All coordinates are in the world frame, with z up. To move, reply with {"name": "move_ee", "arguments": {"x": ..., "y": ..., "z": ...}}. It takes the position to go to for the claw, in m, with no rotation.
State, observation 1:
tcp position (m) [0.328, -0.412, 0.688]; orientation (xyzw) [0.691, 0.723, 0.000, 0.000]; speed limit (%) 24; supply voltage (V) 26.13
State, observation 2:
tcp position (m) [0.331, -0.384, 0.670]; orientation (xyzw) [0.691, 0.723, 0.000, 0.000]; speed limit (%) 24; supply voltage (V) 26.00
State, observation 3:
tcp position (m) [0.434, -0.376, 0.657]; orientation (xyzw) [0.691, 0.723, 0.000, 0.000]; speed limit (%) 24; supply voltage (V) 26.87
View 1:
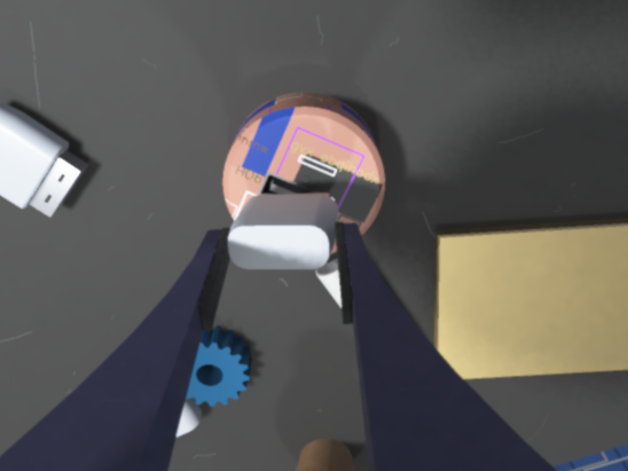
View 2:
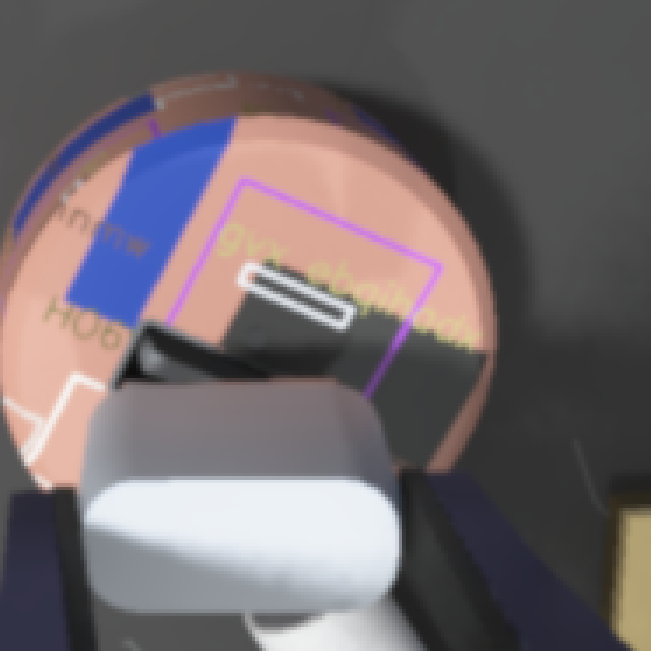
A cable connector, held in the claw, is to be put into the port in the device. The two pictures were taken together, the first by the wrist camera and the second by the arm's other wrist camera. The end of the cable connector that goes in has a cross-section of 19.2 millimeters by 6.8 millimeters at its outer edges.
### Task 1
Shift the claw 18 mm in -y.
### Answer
{"name": "move_ee", "arguments": {"x": 0.434, "y": -0.394, "z": 0.657}}
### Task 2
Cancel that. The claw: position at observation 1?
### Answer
[0.328, -0.412, 0.688]
